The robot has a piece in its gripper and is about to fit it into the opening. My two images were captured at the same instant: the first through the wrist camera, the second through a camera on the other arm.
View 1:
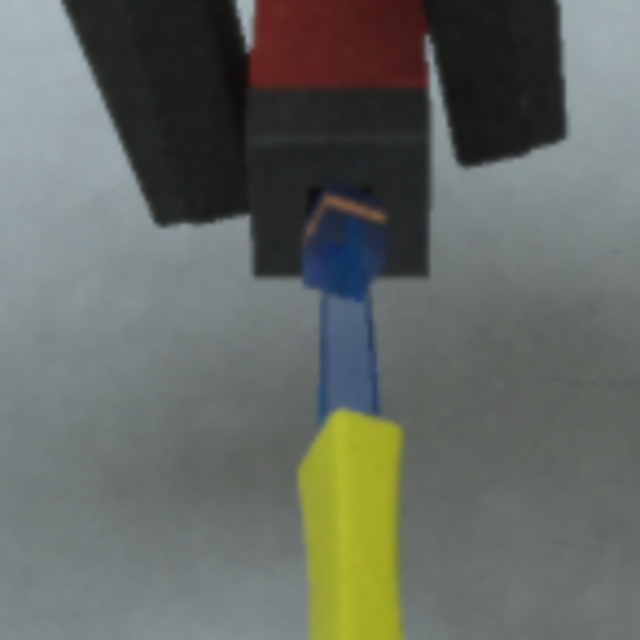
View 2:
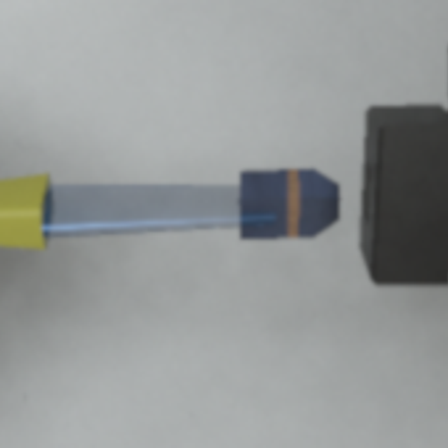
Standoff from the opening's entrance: 2.5 mm
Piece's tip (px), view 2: x=339, y=202
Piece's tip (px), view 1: x=342, y=197
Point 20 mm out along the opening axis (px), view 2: x=134, y=195
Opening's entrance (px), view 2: x=367, y=192

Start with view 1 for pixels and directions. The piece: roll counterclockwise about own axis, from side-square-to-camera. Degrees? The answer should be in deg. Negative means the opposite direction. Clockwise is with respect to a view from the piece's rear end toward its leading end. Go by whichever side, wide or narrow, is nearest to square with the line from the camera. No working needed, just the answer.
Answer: -24.5
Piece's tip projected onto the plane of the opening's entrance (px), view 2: x=370, y=201

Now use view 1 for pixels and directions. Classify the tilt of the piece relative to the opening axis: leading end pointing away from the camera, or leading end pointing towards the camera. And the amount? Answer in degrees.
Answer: 0.2° towards
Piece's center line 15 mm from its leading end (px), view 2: x=159, y=207

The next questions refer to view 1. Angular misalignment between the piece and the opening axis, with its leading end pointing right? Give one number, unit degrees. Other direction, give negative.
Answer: -1.1
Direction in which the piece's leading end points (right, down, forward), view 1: [-0.02, -0.68, 0.73]
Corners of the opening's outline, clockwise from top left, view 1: x=305, y=185, x=373, y=185, x=373, y=238, x=307, y=238
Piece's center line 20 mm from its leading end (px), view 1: x=347, y=395

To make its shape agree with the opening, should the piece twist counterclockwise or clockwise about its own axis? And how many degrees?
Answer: 24.0° counterclockwise

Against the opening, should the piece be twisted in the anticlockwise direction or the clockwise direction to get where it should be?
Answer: anticlockwise
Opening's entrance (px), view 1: x=339, y=212
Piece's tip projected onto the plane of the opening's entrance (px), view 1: x=342, y=175

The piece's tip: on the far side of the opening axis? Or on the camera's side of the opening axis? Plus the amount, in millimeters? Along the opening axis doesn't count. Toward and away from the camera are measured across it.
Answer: 3.3 mm to the camera's side
